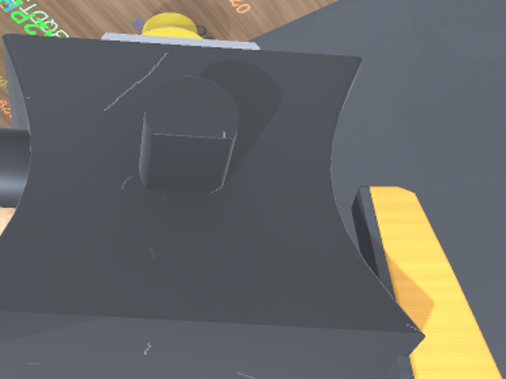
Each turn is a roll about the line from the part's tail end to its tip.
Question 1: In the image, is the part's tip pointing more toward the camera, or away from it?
Away
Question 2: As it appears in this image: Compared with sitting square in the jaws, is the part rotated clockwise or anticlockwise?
Clockwise
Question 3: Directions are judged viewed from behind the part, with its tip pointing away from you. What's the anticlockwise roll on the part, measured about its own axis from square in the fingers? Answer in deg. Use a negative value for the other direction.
-4
